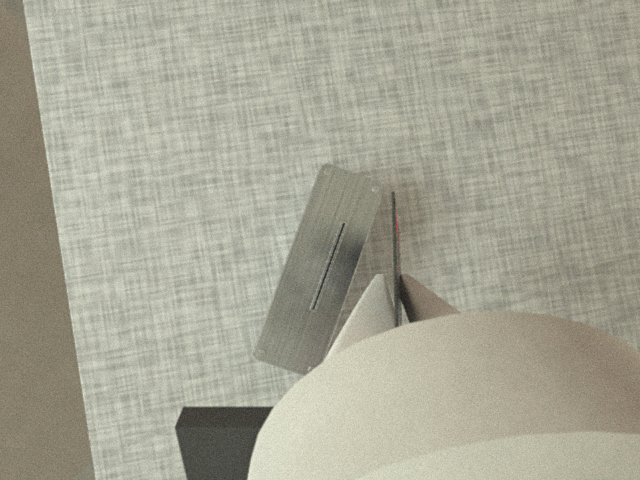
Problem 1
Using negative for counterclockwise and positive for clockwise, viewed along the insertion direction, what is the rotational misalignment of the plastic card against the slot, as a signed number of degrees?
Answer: -20°

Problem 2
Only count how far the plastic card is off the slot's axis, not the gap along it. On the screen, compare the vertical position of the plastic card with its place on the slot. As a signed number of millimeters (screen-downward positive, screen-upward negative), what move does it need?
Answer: -10 mm

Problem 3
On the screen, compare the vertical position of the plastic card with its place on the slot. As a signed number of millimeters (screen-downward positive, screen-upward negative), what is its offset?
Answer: +10 mm

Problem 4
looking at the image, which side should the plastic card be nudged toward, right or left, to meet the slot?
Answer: left

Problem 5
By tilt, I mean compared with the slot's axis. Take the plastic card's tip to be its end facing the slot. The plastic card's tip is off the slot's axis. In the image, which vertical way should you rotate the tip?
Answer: Up

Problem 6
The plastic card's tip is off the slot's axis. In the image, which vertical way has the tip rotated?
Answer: Down

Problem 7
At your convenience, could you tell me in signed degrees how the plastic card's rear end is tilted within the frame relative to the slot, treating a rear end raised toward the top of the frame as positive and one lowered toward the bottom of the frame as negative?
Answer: +6°

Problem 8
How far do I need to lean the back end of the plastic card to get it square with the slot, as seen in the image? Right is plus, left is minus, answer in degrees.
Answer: 17°

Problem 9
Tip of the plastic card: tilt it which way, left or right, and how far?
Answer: 17° to the left

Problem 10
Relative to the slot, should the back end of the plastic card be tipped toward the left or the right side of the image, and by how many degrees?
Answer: Toward the right side, 17 degrees
